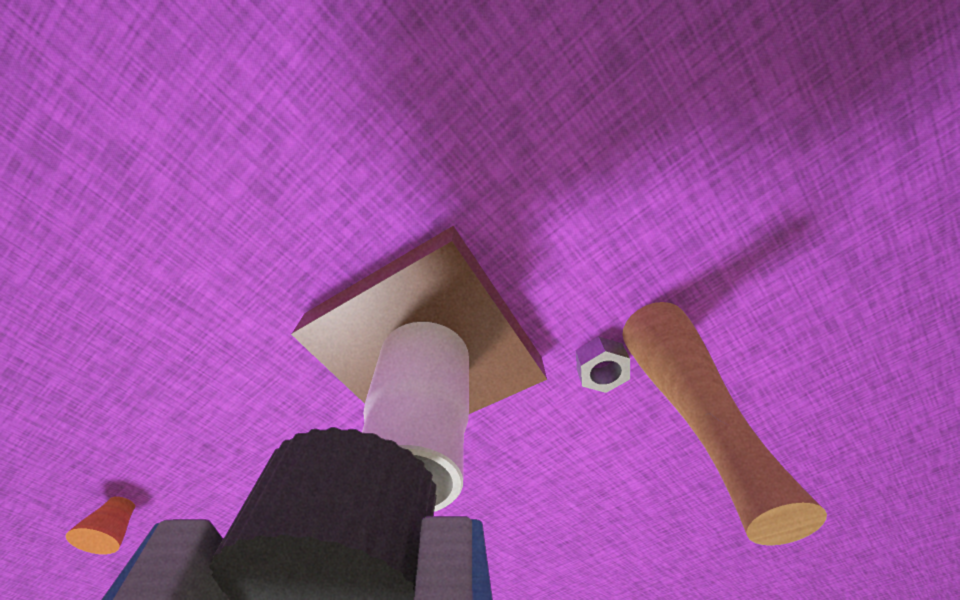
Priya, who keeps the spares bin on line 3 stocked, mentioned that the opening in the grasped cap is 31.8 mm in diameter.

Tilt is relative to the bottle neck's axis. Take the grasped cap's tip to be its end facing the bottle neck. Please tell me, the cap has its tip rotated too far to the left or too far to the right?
Too far to the right.

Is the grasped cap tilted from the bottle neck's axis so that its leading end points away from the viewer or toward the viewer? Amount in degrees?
1 deg toward

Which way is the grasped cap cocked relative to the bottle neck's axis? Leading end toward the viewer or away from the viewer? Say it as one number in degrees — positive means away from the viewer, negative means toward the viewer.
-1

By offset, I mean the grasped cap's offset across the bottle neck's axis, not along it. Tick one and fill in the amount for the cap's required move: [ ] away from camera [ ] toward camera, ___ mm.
Away from camera, 14.1 mm

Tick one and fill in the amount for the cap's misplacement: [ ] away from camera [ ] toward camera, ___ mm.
Toward camera, 14.1 mm

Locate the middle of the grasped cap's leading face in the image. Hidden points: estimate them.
(353,484)

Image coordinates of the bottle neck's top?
(406,484)

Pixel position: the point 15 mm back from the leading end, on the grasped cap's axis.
(328,556)

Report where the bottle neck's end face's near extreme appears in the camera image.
(415,449)

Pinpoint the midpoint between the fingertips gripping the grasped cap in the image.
(330,547)

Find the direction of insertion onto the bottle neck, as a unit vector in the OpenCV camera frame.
[-0.02, -0.52, 0.85]

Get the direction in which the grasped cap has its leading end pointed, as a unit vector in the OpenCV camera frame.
[0.06, -0.53, 0.85]

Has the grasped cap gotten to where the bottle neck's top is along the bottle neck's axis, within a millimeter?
no

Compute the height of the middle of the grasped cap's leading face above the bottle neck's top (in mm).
11.3

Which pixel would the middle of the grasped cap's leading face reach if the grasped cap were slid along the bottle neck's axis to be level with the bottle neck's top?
(365,442)

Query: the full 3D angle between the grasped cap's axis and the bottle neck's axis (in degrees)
4
